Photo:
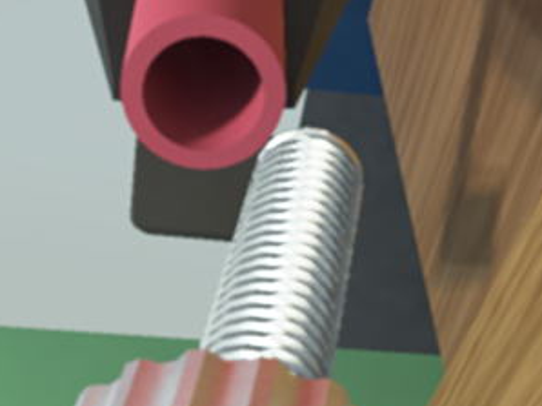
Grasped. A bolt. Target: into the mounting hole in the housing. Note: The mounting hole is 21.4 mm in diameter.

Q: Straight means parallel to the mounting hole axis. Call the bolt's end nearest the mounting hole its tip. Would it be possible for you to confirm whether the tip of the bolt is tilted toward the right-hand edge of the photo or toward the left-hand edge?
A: It is tilted toward the right-hand edge.

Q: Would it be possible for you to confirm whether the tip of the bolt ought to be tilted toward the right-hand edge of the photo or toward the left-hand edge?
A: It ought to be tilted toward the left-hand edge.

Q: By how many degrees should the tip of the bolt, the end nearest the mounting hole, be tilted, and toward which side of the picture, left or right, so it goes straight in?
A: 9° to the left

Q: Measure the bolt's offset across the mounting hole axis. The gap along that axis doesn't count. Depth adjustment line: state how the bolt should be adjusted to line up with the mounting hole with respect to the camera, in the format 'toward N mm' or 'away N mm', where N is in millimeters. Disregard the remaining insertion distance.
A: toward 13 mm

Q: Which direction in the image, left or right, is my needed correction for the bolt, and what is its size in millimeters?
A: Left, 19 mm

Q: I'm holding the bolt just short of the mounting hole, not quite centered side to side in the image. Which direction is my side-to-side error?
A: Rightward.
